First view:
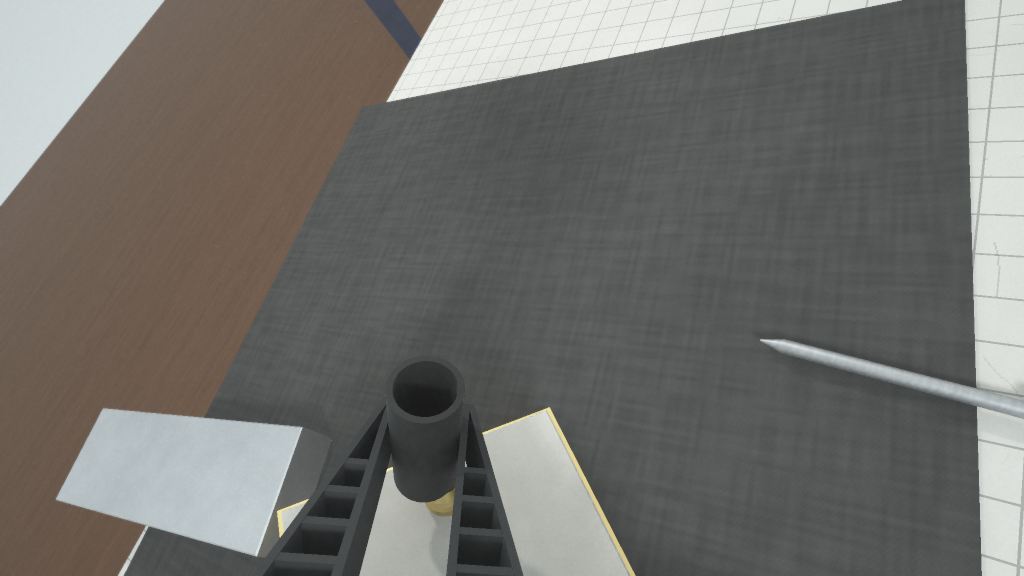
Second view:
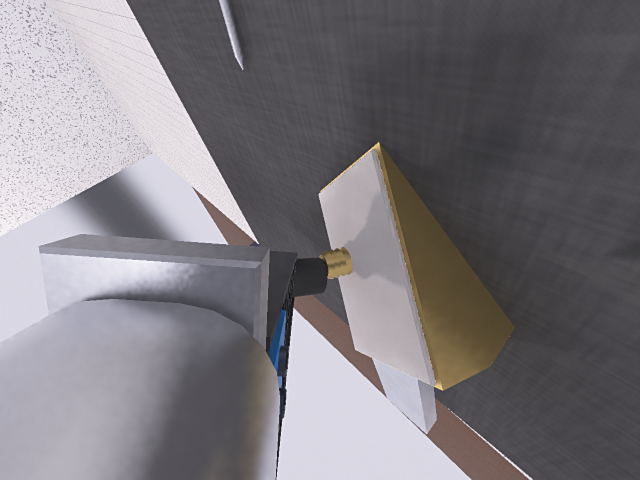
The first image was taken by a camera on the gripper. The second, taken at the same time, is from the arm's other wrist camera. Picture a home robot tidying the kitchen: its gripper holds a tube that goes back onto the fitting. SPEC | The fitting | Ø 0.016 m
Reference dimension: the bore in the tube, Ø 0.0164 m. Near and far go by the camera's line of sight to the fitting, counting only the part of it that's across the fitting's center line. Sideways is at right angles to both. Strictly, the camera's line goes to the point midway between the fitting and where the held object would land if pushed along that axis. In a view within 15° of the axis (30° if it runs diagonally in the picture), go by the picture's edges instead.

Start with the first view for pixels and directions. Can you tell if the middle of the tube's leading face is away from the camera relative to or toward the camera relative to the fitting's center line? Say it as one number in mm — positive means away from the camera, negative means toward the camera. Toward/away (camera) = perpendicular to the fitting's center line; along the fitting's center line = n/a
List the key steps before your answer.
The first view: leading end at (425, 471), fitting at (441, 475)
The second view: leading end at (319, 275), fitting at (323, 266)
Let g be the gap along the axis, d the offset away from the first view's camera, and s the offset to the right in the first view
s ≈ -4.3 mm
In the first view it looks 2.8 mm out along the axis: 0.44 g + 0.9 d + 0.02 s = 2.8
In the second view it looks 3.2 mm out along the axis: 0.93 g + 0.36 d = 3.2
Solving: g = 2.7 mm, d = 1.9 mm
Answer: 1.9
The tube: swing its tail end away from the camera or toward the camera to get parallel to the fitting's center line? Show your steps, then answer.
Leading end at (425, 471)
30 mm back along its center line: (425, 425)
If it were straight, that would be at (407, 424)
The difference has a component of 6.3 px toward the camera
At about 3.13 px/mm, that's 6.3 / 3.13 = 2.0 mm
Its tail end leans asin(2.0 / 30) = 4° that way, so its leading end points away from the camera
Answer: away
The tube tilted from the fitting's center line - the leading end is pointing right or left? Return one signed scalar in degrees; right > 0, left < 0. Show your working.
Leading end at (425, 471)
30 mm back along its center line: (425, 425)
If it were straight, that would be at (407, 424)
The difference has a component of 16.5 px right
At about 3.72 px/mm, that's 16.5 / 3.72 = 4.4 mm
Its tail end leans asin(4.4 / 30) = 8° that way, so its leading end points left
Answer: -8
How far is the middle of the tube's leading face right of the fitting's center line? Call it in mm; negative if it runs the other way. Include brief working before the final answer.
Leading end at (425, 471), fitting at (441, 475)
Gap along the axis ≈ 2.7 mm
Pushed straight on, it lands at (426, 475)
Its miss has a component of 13.9 px left
Scale that way ≈ 3.22 px/mm
Offset = 13.9 / 3.22 = 4.3 mm
Answer: -4.3
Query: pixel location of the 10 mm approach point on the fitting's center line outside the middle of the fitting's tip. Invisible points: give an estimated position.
(436, 461)
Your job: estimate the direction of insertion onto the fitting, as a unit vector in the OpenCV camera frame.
[0.05, 0.68, 0.73]
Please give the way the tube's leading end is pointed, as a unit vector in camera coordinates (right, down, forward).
[-0.12, 0.67, 0.73]
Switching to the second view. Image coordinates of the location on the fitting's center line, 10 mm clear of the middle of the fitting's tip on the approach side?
(306, 270)
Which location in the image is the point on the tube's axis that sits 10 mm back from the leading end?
(302, 276)
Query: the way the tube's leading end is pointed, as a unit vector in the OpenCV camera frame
[0.91, -0.02, 0.41]
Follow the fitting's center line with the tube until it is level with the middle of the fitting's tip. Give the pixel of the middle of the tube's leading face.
(324, 274)
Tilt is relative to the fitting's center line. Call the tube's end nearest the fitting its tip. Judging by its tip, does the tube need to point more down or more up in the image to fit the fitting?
up
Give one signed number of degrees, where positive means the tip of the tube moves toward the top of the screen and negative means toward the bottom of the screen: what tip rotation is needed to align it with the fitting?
8
